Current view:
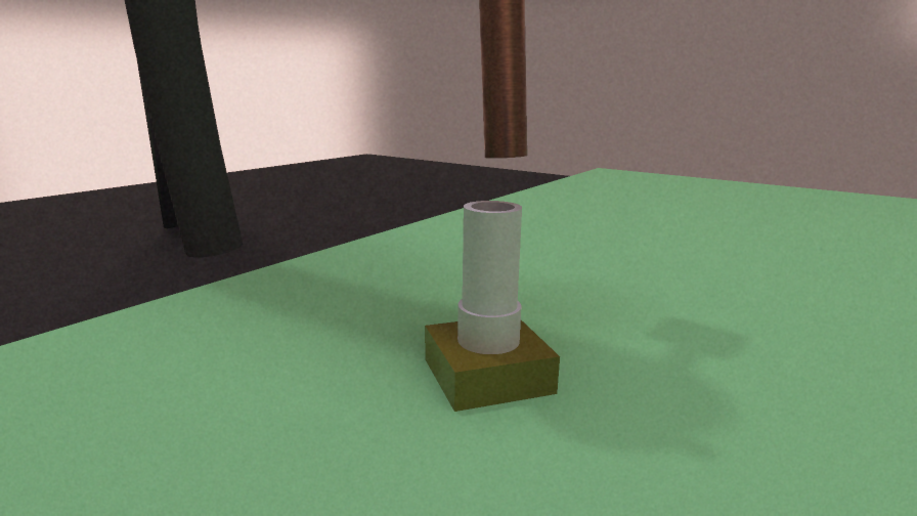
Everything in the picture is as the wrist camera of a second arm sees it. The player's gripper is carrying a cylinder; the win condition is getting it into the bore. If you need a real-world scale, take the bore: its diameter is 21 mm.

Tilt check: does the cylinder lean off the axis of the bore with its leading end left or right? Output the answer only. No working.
Right
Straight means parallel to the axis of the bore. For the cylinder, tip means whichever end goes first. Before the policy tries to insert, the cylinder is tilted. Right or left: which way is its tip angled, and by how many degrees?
Right, 4 degrees
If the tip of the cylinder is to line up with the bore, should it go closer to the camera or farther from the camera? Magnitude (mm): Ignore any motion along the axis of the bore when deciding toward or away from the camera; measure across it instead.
Hard to tell from this view: somewhere between 4 mm closer and 6 mm farther. A closer look or another angle would help.
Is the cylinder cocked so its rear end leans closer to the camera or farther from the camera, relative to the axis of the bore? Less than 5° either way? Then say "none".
none
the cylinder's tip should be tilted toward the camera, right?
no
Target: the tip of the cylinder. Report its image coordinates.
[505, 156]
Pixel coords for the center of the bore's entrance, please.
[492, 206]
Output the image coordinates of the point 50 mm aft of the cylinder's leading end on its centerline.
[502, 42]
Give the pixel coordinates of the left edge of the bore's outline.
[471, 205]
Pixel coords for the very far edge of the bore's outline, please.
[493, 202]
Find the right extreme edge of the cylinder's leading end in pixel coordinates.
[527, 155]
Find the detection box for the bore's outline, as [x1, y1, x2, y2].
[471, 202, 514, 211]
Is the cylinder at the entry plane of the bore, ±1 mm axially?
No
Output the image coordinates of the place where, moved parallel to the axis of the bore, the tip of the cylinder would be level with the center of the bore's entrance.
[504, 205]
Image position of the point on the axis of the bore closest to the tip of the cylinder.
[494, 156]
